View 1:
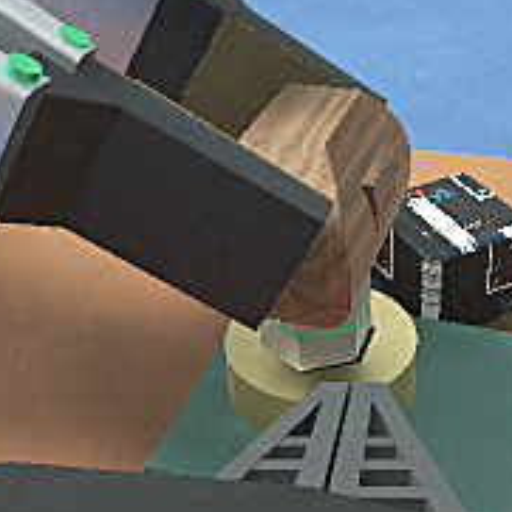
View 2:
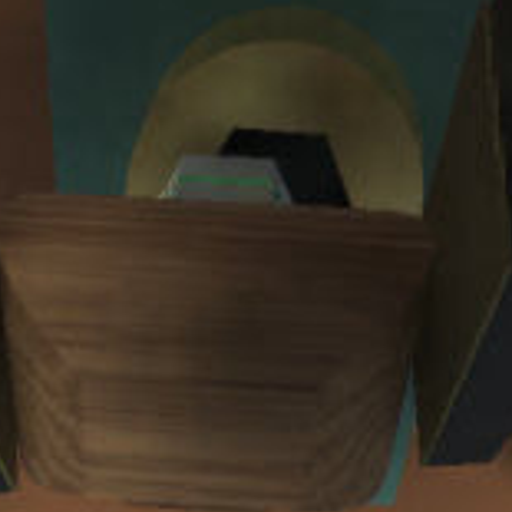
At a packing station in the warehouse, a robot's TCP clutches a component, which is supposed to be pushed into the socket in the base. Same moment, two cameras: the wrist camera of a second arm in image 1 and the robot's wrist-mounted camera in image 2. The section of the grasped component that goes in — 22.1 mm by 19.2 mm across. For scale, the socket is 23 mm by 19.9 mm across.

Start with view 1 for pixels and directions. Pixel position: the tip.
(317, 338)
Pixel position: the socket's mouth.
(321, 336)
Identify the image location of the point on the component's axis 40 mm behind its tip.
(307, 154)
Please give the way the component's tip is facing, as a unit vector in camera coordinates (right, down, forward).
[-0.01, 0.84, 0.55]
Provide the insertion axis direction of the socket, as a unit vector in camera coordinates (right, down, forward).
[-0.03, 0.81, 0.58]
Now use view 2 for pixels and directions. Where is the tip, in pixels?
(224, 233)
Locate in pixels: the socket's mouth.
(270, 213)
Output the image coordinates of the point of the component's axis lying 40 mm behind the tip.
(200, 402)
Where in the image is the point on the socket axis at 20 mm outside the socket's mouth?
(258, 290)
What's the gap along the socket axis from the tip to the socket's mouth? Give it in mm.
4 mm
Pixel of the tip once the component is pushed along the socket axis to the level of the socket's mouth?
(227, 218)
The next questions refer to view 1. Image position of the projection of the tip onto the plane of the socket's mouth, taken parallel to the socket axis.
(317, 355)
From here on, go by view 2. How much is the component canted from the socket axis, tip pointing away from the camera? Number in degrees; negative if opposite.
2
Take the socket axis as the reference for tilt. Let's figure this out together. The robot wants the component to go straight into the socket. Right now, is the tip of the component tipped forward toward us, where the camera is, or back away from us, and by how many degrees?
Back away from us, 2 degrees.
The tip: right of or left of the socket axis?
left
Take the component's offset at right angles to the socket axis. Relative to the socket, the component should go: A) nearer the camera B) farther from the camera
A
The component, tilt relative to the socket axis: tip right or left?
left
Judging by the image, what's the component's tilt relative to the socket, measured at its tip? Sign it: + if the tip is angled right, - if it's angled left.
-2°
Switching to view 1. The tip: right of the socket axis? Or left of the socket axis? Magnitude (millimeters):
left, 1 mm
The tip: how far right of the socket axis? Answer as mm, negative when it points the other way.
-1
